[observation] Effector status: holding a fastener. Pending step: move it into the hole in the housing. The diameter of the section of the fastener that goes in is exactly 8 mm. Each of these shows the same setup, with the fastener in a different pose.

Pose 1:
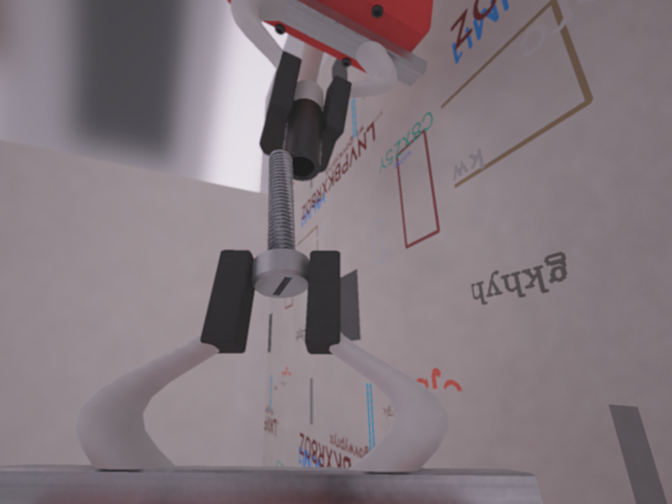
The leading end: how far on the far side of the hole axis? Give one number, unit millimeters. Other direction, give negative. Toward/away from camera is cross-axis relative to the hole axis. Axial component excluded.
-3.4
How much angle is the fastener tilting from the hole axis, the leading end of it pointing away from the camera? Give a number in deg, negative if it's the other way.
3

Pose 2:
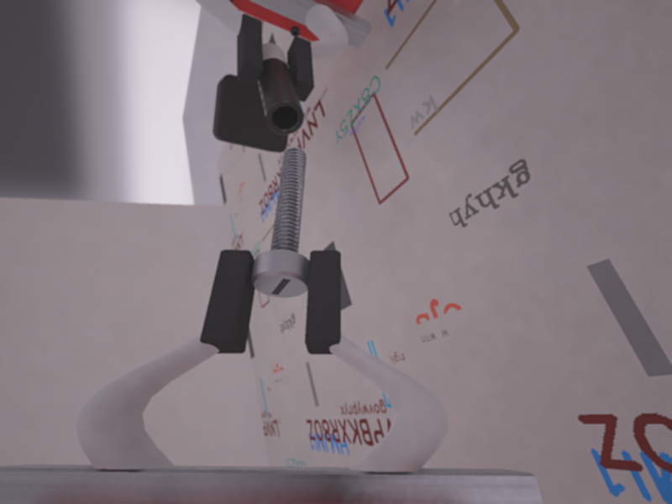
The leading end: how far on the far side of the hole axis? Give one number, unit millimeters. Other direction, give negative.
0.6

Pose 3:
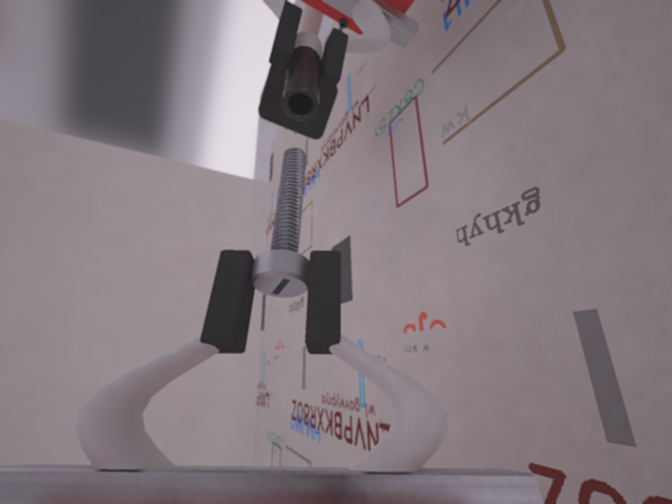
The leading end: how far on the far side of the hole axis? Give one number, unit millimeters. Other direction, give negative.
0.0
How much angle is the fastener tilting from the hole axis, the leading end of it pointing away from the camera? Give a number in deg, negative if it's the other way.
0

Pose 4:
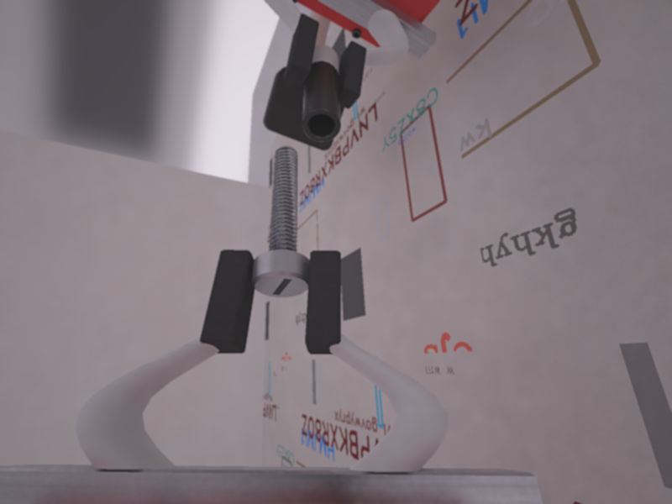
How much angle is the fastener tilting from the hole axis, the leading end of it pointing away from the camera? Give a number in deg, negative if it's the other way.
0

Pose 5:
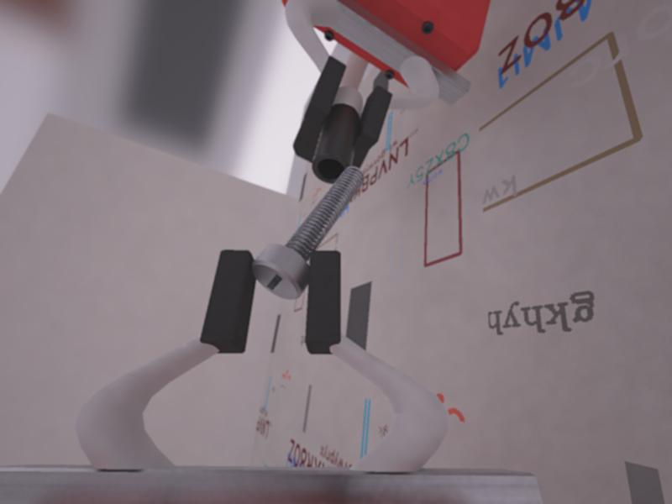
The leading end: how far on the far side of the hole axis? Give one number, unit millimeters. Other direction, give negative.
-3.0
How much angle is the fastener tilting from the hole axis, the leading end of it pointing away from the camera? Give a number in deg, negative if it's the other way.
2

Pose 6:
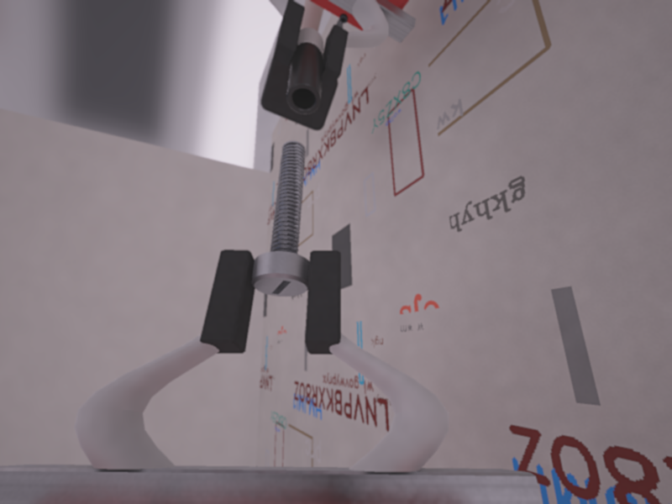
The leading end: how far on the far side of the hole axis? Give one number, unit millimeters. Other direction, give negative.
-8.0
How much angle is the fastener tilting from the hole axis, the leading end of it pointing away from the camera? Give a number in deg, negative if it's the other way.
-2

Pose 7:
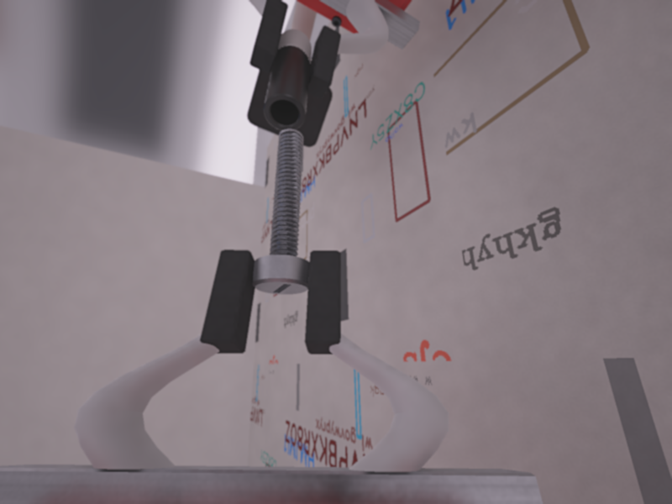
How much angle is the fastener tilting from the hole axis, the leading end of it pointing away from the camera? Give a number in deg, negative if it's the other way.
-11

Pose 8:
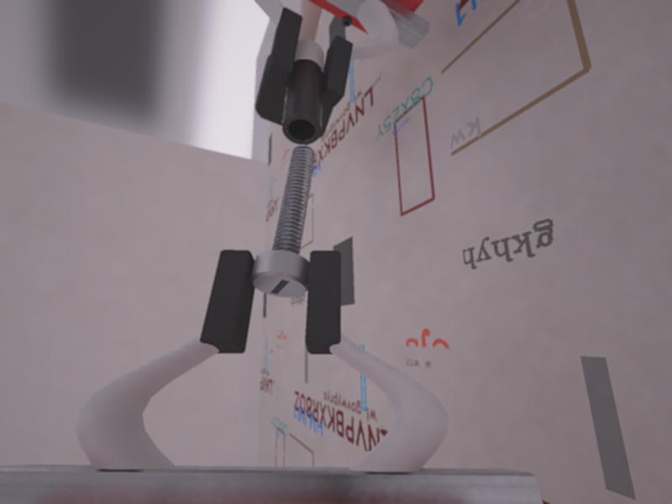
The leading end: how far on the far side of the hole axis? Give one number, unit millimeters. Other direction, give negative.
-2.2
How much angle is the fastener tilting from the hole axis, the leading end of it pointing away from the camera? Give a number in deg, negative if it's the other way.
3
